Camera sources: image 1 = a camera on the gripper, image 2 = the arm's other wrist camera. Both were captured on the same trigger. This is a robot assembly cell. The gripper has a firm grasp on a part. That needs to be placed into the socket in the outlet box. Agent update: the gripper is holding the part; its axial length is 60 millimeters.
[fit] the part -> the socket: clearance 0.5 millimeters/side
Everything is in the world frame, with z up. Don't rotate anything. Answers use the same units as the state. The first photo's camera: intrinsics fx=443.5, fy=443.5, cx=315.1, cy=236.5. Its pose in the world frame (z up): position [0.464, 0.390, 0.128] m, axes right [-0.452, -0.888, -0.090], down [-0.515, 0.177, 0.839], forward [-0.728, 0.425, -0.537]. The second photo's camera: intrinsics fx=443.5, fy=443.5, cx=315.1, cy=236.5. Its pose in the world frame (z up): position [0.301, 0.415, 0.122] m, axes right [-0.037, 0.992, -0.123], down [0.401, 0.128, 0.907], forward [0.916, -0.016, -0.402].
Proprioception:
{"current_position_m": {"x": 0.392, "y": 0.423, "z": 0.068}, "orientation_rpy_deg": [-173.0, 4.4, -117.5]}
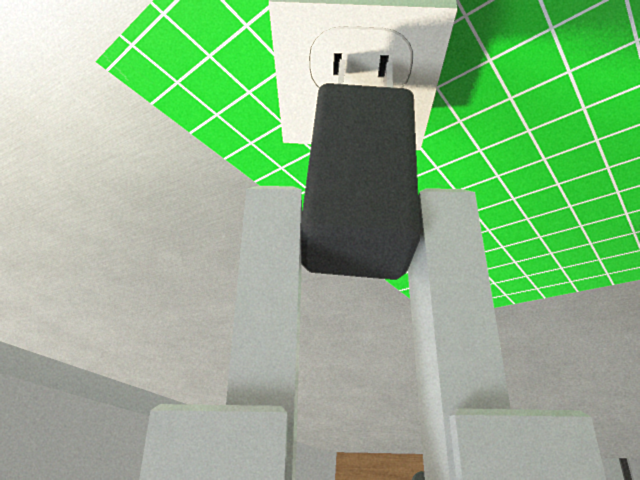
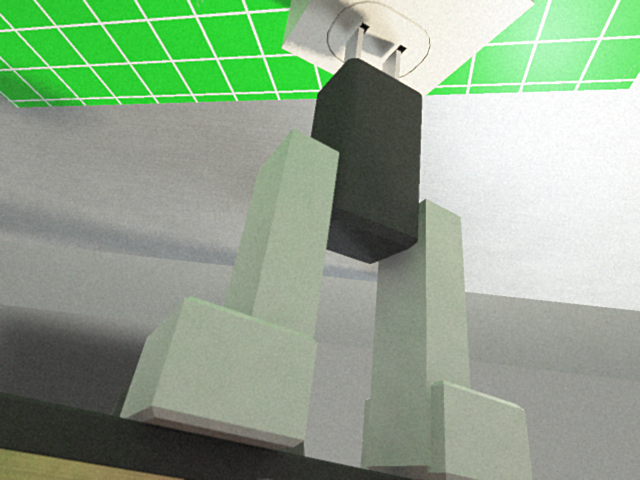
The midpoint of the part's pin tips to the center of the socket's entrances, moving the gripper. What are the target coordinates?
{"x": 0.393, "y": 0.424, "z": 0.066}
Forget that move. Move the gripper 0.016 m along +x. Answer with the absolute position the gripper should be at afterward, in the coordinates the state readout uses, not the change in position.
{"x": 0.408, "y": 0.423, "z": 0.068}
